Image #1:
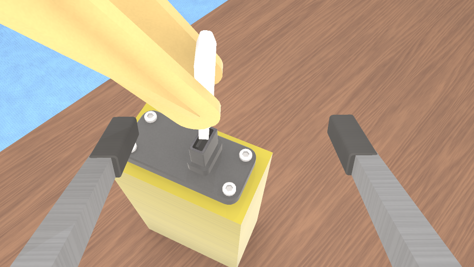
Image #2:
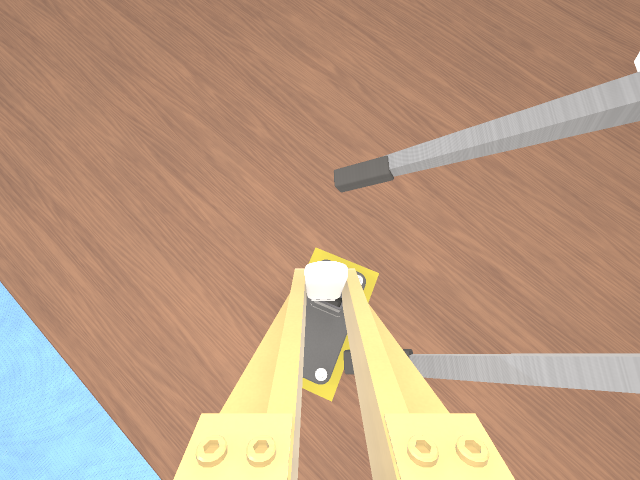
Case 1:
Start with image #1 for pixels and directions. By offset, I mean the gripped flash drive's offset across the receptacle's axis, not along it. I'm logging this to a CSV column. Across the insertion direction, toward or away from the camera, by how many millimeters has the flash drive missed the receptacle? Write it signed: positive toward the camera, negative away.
-3.7
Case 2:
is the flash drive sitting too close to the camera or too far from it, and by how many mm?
too far from the camera, 3.7 mm
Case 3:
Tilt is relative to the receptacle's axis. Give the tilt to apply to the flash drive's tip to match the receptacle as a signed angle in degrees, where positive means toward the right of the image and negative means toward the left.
+4°
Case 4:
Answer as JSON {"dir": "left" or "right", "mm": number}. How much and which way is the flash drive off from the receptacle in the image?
{"dir": "right", "mm": 1.1}
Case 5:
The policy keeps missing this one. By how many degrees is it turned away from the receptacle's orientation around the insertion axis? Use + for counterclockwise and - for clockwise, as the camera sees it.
23°
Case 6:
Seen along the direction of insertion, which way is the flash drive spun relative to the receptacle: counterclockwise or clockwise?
It's spun counterclockwise.
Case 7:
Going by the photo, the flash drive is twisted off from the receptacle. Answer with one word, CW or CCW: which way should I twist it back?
CW
